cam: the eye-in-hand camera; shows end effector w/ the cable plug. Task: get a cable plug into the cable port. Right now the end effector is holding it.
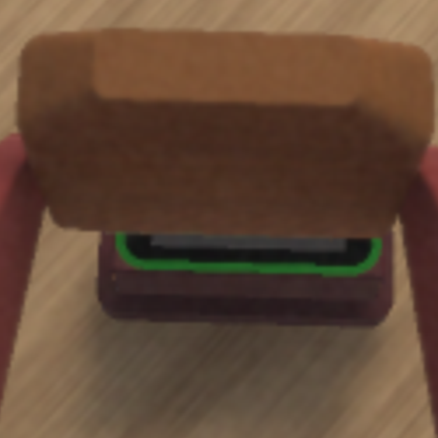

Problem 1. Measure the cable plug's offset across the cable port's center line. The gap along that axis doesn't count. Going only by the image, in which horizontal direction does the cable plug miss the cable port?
Leftward
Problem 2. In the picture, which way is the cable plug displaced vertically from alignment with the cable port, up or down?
Down
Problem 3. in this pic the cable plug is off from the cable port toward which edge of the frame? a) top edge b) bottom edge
b
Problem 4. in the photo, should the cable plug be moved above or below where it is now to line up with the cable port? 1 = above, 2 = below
1
